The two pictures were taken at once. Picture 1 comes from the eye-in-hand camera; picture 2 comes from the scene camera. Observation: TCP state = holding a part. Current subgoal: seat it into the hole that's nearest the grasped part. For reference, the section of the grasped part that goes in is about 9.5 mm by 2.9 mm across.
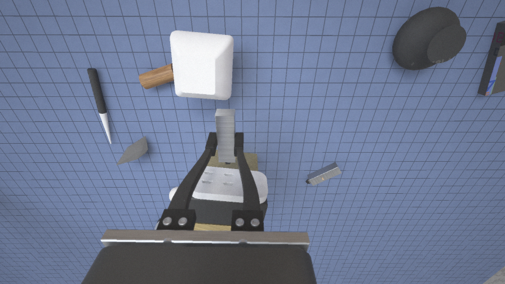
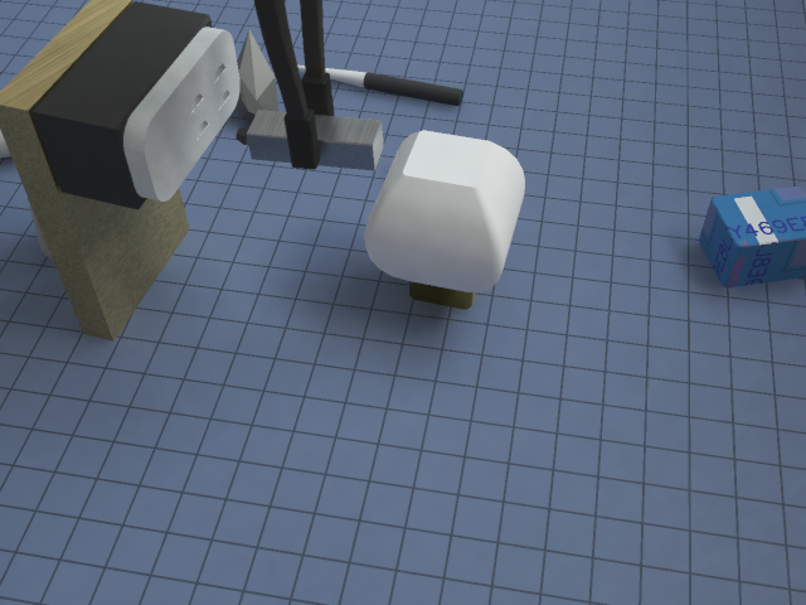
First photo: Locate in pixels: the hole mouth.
(228,174)

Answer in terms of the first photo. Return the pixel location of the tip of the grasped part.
(227,163)

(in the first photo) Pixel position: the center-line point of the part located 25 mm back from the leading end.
(226,142)

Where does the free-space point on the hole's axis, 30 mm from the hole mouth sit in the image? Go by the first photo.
(231,150)

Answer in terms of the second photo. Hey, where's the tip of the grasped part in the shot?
(237,133)

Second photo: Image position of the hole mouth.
(202,128)

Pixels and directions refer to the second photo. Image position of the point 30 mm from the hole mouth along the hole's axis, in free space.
(275,144)

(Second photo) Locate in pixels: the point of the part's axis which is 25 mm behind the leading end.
(301,138)

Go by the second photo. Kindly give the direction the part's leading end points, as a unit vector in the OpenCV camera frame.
[-0.98, -0.11, 0.16]

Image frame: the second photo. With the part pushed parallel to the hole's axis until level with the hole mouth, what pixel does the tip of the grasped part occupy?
(204,126)

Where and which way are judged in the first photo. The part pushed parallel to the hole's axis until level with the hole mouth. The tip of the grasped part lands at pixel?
(226,174)

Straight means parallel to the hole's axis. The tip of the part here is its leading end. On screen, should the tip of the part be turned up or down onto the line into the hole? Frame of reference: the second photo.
up

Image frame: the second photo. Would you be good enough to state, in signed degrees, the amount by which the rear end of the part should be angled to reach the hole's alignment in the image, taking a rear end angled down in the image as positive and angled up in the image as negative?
+6.3°

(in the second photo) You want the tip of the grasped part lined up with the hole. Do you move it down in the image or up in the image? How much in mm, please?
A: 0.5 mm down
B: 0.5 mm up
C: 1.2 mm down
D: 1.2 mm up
C

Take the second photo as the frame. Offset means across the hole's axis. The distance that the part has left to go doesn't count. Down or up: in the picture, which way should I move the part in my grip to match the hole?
down

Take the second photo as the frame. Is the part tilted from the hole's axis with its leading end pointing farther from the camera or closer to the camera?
closer

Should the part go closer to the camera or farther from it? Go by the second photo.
Closer

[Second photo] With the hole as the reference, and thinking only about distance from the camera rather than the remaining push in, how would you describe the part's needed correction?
Closer to the camera
